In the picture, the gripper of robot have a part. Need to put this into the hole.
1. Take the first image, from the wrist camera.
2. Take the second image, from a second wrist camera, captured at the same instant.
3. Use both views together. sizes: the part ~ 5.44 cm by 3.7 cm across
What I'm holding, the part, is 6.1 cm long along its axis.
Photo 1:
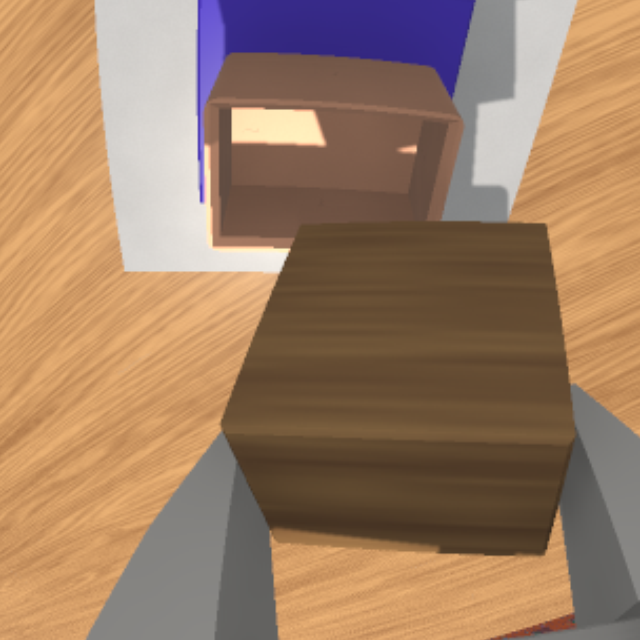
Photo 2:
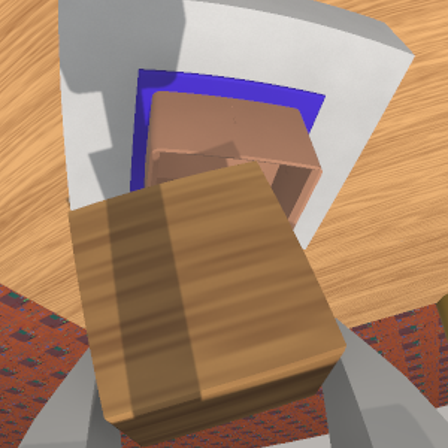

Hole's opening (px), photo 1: (328, 183)
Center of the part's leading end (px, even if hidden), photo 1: (425, 285)
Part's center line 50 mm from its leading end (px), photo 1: (405, 452)
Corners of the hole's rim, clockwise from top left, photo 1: (217, 111), (450, 126), (421, 249), (219, 240)
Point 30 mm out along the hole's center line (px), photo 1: (331, 250)
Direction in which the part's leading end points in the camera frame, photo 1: [0.11, -0.77, 0.63]
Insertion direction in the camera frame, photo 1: [-0.11, -0.79, 0.60]
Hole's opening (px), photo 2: (228, 200)
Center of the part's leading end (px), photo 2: (170, 221)
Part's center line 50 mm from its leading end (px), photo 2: (217, 368)
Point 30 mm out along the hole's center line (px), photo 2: (237, 263)
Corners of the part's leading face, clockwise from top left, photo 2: (71, 210), (251, 161), (249, 233), (103, 274)
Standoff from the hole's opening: 24.3 mm
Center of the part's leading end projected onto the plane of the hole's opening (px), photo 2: (169, 170)
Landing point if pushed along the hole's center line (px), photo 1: (412, 229)

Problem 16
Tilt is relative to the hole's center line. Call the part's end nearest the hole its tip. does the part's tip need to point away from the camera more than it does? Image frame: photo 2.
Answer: yes

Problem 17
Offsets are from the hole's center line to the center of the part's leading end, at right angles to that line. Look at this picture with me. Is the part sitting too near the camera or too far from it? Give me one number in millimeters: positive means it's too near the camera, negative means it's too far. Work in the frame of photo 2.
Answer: +17.5 mm

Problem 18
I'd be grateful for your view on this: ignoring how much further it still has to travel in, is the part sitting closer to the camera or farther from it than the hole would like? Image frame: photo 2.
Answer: closer

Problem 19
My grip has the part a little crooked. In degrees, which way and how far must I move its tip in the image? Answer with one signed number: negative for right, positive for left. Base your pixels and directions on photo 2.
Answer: -12°

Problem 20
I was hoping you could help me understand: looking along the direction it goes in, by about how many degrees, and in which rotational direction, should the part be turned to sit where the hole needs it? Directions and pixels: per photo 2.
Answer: 14° clockwise
